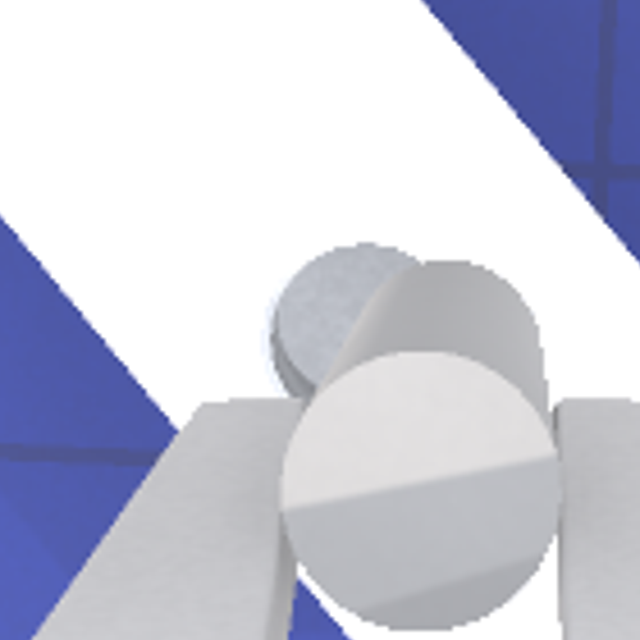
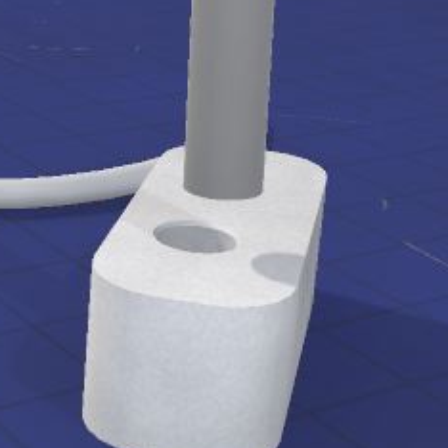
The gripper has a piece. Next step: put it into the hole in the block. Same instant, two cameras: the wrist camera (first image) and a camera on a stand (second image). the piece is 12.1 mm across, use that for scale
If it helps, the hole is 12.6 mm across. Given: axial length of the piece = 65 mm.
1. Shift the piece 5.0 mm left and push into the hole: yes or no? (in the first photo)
No. Swing the piece's back end 3.1° right, pivoting on its tip. Then make that move, and guide it straight in.
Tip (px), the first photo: (447, 354)
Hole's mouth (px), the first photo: (365, 339)
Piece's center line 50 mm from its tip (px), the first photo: (429, 450)
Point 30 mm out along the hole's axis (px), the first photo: (371, 384)
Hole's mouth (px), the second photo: (197, 236)
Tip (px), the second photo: (222, 188)
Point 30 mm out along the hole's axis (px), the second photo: (213, 51)
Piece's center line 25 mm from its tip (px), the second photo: (231, 26)
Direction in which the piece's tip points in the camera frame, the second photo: [-0.02, 0.97, 0.24]
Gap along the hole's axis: 9.7 mm
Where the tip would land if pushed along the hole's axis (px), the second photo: (217, 247)
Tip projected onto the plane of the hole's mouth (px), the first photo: (442, 341)
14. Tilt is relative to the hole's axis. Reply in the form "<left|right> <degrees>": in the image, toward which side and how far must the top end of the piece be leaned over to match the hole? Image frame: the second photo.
right 2.1
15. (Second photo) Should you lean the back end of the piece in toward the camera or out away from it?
toward
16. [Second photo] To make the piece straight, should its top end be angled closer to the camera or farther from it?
It should be angled closer to the camera.
